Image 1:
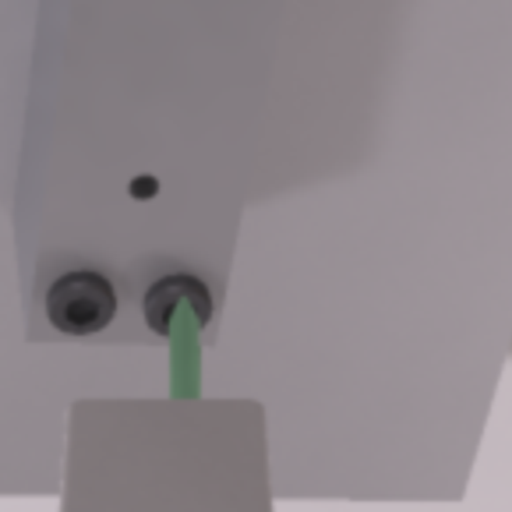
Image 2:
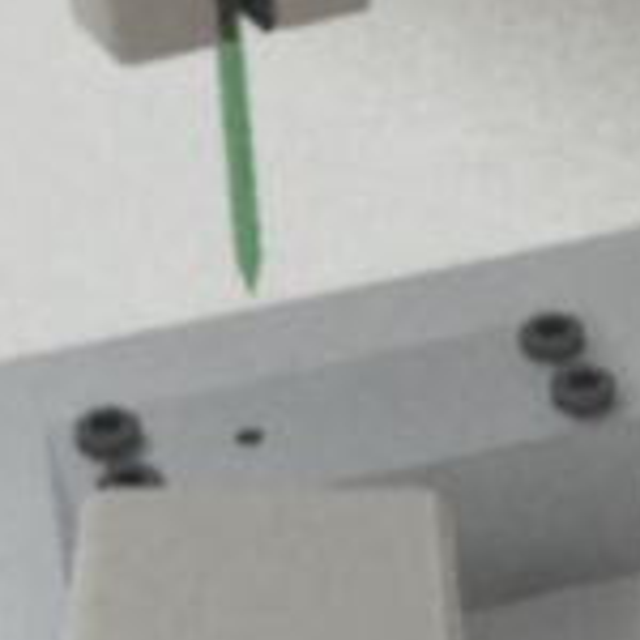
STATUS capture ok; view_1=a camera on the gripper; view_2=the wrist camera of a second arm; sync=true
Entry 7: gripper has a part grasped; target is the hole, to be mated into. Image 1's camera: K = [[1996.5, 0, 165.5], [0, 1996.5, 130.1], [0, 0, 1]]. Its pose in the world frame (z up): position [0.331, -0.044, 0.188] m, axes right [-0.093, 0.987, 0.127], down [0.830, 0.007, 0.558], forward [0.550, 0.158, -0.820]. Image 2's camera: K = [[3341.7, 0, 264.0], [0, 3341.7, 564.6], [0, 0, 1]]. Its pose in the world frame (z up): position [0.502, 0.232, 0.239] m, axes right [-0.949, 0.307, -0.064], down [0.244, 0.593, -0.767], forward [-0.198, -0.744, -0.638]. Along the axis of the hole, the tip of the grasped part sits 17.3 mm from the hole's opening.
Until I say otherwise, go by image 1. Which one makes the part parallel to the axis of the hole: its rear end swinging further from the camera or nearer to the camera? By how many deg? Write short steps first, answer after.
If it were straight, the part would be seen about 40° from end-on
It's seen about 37° from end-on
Its rear end leans 40 - 37 = 3° nearer to the camera, so its leading end points further from the camera
Final answer: 3° further

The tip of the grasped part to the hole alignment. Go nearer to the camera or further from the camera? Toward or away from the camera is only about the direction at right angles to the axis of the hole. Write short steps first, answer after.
Image 1: leading end at (184, 297), hole at (144, 187)
Image 2: leading end at (251, 295), hole at (249, 437)
Let g be the gap along the axis, d the offset away from image 1's camera, and s the offset to the right in image 1
s ≈ 1.5 mm
In image 1 it looks 9.7 mm out along the axis: 0.59 g + 0.81 d - 0.01 s = 9.7
In image 2 it looks 13.2 mm out along the axis: 0.79 g - 0.3 d - 0.53 s = 13.2
Solving: g = 17.4 mm, d = -0.7 mm
Final answer: further

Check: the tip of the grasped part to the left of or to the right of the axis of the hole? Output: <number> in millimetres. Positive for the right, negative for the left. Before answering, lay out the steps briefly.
Leading end at (184, 297), hole at (144, 187)
Gap along the axis ≈ 17.3 mm
Pushed straight in, it lands at (158, 178)
Its miss has a component of 15.9 px to the right
Scale that way ≈ 10.96 px/mm
Offset = 15.9 / 10.96 = 1.5 mm
Final answer: +1.5

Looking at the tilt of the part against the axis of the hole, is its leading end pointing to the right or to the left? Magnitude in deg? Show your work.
Leading end at (184, 297)
10 mm back along its center line: (185, 372)
If it were straight, that would be at (200, 375)
The difference has a component of 14.9 px to the left
At about 12.53 px/mm, that's 14.9 / 12.53 = 1.2 mm
Its rear end leans asin(1.2 / 10) = 7° that way, so its leading end points to the right
Final answer: 7° right

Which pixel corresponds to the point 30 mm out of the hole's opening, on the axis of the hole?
(188, 408)

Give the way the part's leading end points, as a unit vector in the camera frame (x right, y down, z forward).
[0.00, -0.53, 0.85]

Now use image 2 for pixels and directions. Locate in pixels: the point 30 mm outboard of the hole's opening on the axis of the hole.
(227, 176)

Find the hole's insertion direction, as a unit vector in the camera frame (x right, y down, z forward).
[0.06, 0.77, 0.64]

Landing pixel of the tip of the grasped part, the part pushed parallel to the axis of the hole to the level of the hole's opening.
(263, 442)

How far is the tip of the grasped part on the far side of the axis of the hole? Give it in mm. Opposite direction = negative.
-0.9

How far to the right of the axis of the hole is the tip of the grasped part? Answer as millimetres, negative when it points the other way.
+1.3
